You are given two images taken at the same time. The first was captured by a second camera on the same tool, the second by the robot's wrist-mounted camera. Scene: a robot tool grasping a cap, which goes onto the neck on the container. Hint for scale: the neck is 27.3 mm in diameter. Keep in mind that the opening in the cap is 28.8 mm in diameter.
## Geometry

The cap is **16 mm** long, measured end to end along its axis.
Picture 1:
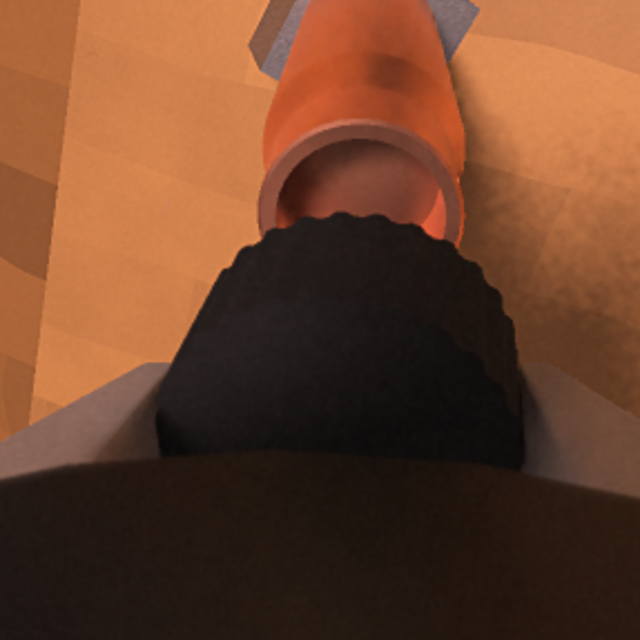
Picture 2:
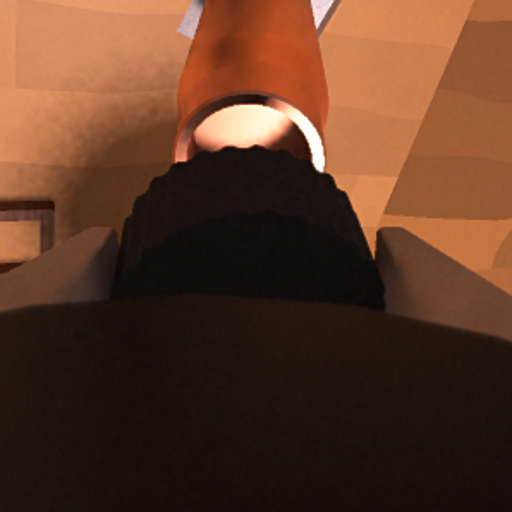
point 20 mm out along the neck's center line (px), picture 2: (245, 226)
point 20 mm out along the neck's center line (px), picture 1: (357, 295)
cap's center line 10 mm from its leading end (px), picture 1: (344, 417)
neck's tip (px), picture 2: (249, 162)
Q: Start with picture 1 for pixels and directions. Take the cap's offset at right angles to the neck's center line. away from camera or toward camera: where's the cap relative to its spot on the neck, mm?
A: away from camera, 2 mm
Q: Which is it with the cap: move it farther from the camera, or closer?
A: Move it closer to the camera, 2 mm.
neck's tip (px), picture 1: (360, 220)
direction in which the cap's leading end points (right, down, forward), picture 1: [0.10, -0.47, 0.88]
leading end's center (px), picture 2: (242, 251)
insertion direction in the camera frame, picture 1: [0.00, -0.46, 0.89]
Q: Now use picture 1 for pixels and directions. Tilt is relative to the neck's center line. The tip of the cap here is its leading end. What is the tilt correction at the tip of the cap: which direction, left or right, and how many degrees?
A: Left, 6°
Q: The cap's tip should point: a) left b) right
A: a
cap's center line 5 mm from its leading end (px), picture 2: (244, 273)
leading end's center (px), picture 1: (357, 356)
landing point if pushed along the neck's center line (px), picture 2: (248, 152)
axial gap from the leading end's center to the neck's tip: 29 mm
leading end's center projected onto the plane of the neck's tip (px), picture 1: (362, 234)
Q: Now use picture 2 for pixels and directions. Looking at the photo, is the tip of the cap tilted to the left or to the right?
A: To the left.
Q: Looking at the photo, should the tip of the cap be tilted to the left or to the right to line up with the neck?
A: To the right.
